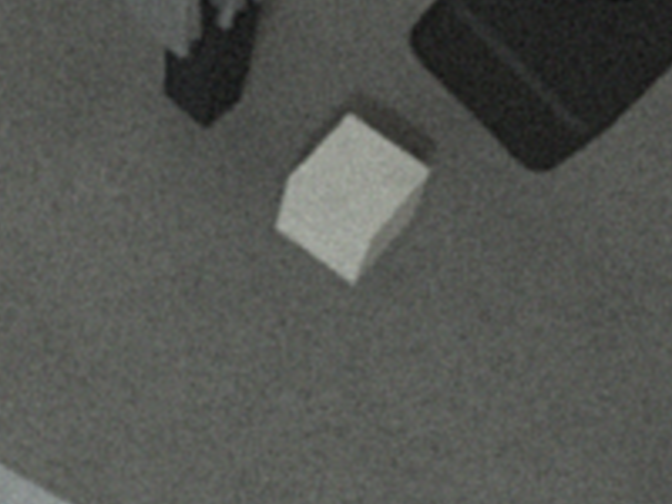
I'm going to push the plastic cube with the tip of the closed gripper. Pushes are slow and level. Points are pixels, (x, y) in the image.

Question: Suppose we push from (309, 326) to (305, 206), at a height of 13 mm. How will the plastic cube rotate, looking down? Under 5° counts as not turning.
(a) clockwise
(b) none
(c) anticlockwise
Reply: a
